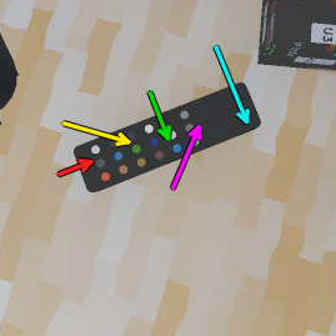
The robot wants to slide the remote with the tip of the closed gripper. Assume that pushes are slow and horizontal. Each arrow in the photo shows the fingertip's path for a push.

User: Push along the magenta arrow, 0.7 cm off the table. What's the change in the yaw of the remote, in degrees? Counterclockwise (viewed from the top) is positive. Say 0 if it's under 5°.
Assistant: 16

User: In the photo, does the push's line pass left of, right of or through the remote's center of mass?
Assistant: Right of it

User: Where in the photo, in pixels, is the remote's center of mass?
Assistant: [167, 137]

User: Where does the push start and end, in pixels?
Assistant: From [172, 187] to [198, 127]
